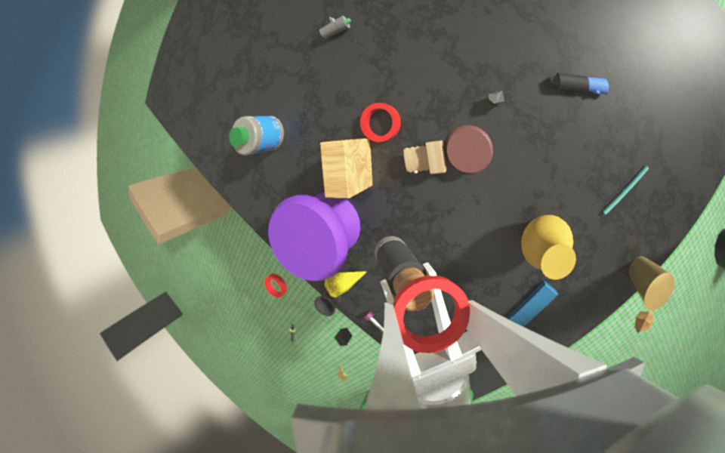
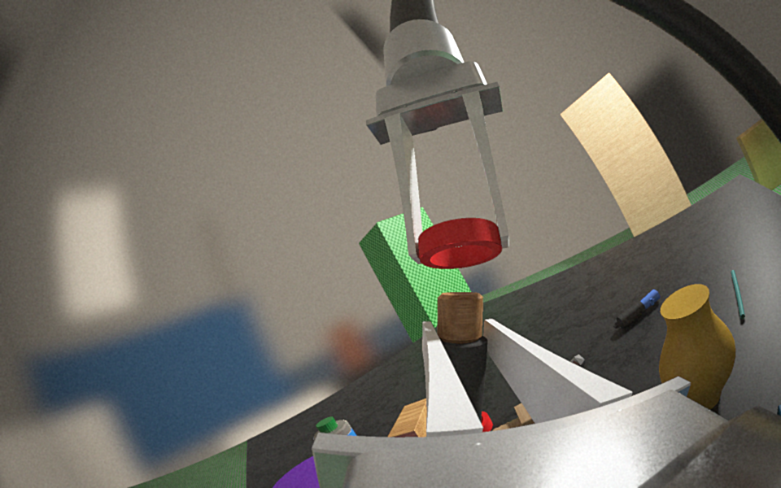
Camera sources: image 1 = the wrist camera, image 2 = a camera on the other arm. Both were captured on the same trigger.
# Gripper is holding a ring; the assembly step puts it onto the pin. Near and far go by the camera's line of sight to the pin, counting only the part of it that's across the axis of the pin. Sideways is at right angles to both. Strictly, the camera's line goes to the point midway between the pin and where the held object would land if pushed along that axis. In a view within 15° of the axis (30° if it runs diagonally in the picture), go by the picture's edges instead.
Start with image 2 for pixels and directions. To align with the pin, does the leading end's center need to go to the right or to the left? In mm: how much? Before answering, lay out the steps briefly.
Leading end at [461, 256], pin at [460, 293]
Gap along the axis ≈ 18.4 mm
Pushed straight on, it lands at [461, 293]
Its miss has a component of 1.4 px to the right
Scale that way ≈ 1.97 px/mm
Offset = 1.4 / 1.97 = 0.7 mm
Answer: Left, 0.7 mm
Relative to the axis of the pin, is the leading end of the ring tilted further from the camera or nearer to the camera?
Nearer
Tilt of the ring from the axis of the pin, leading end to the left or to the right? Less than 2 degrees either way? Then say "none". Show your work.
Leading end at [461, 256]
10 mm back along its center line: [458, 238]
If it were straight, that would be at [461, 237]
The difference has a component of 2.3 px to the left
At about 1.93 px/mm, that's 2.3 / 1.93 = 1.2 mm
Its tail end leans asin(1.2 / 10) = 7° that way, so its leading end points to the right
Answer: Right
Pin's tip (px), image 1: [418, 297]
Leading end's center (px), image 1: [428, 311]
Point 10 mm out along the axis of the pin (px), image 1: [422, 305]
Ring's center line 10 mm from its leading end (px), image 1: [431, 317]
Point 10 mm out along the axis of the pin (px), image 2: [460, 273]
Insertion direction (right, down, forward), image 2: [0.00, 1.00, -0.08]
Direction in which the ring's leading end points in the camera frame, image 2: [0.05, 0.93, -0.37]
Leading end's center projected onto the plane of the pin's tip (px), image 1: [419, 295]
